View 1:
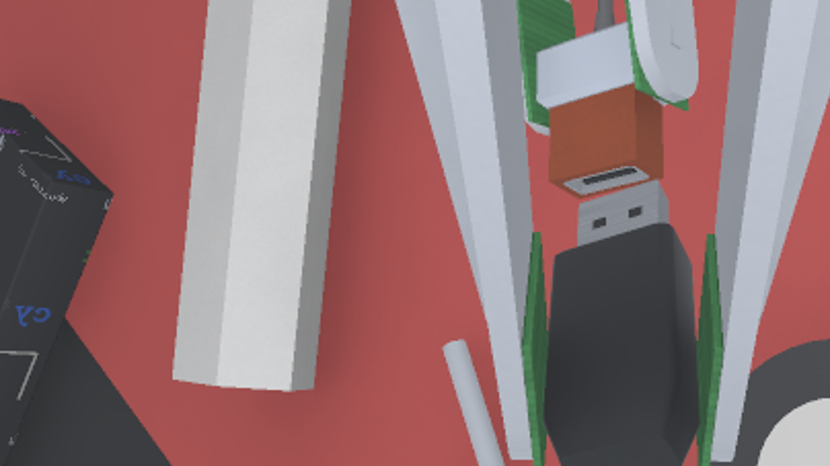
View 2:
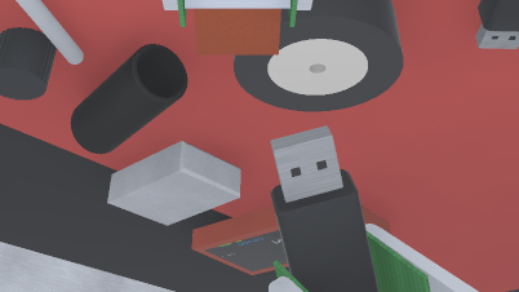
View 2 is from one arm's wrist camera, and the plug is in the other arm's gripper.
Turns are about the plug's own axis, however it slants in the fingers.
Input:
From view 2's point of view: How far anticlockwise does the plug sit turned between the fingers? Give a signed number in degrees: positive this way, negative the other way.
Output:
-23
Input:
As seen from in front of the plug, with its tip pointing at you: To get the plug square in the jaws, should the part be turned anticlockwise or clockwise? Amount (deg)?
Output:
23 degrees anticlockwise
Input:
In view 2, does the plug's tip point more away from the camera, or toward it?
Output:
toward
